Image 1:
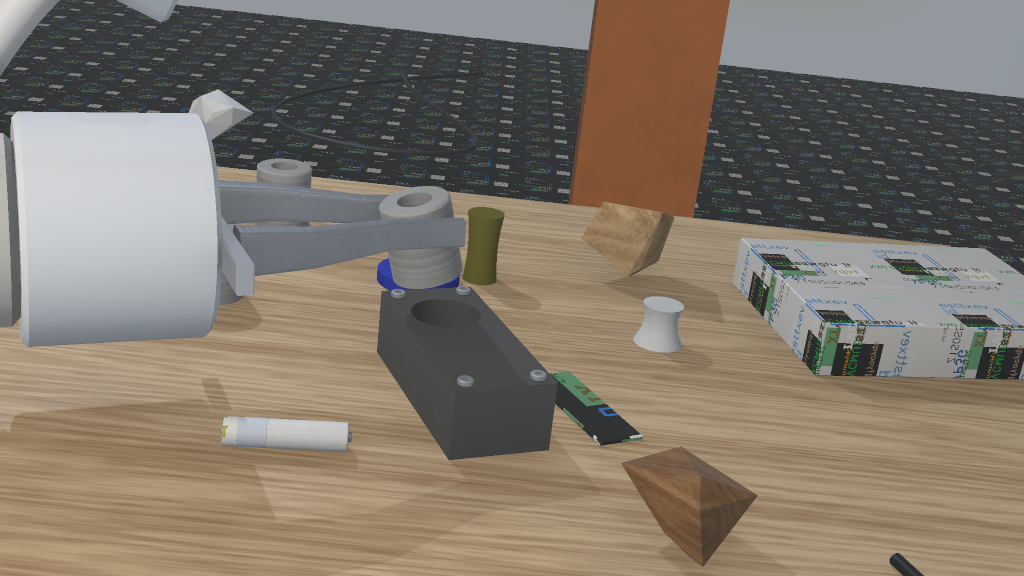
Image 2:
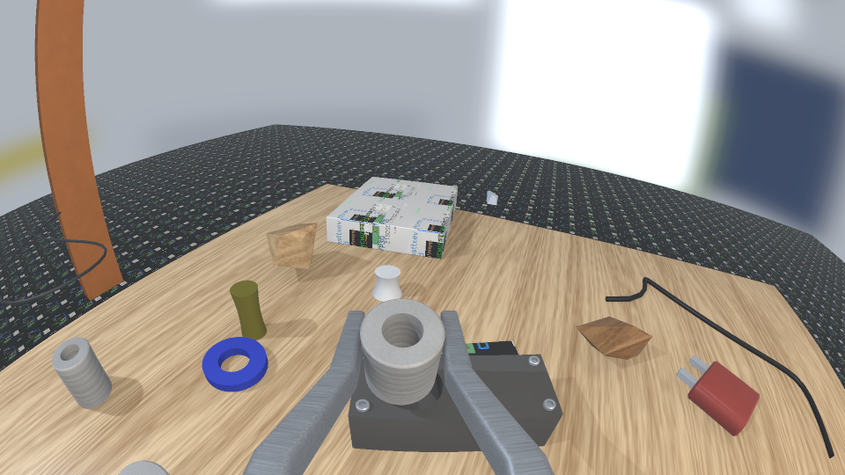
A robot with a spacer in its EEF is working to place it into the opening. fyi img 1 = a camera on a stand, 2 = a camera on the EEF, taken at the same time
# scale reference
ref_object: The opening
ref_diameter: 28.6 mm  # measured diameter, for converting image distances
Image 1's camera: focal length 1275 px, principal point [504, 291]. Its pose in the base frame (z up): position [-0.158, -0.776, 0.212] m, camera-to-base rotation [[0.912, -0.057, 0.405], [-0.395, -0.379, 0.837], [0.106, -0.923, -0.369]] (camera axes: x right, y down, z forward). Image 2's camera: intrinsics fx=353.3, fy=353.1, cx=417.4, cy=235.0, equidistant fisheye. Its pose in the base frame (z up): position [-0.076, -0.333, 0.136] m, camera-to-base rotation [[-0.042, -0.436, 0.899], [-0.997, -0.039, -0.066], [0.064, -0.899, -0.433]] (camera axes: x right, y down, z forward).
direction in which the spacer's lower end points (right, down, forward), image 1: [0.14, 0.88, 0.45]
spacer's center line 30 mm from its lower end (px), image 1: [415, 203]
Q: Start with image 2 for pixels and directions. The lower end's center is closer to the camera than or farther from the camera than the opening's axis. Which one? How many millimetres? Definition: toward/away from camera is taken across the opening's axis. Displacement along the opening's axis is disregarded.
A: closer, 8 mm
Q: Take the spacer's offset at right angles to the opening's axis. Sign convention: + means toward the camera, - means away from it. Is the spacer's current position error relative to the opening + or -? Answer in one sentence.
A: The error is +.
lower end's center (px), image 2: [400, 373]
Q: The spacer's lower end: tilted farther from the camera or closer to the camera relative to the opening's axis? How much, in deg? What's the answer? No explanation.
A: farther, 15 degrees
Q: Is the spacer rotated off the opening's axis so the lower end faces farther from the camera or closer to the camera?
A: farther
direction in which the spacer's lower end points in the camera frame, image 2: [-0.06, 0.76, 0.65]
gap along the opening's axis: 16 mm
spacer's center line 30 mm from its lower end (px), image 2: [402, 332]
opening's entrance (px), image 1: [446, 313]
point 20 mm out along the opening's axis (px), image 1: [450, 266]
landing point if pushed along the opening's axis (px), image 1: [424, 309]
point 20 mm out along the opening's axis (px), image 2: [413, 353]
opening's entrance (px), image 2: [411, 384]
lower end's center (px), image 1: [427, 272]
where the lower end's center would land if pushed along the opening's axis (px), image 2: [399, 397]
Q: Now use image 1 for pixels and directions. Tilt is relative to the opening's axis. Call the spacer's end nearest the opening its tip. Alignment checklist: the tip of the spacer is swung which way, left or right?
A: right
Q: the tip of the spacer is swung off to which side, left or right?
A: right
